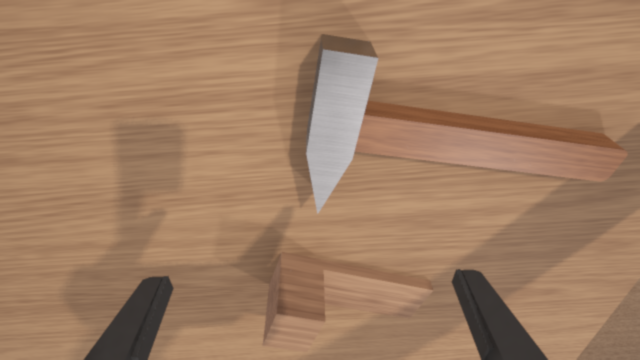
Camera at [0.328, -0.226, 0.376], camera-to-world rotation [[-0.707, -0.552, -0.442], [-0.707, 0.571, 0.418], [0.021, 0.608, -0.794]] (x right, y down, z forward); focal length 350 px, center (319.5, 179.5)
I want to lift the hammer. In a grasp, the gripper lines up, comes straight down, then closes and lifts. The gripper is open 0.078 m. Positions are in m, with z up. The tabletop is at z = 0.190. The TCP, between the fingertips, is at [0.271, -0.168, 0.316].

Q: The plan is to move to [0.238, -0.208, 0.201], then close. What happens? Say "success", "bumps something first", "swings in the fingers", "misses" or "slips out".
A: bumps something first
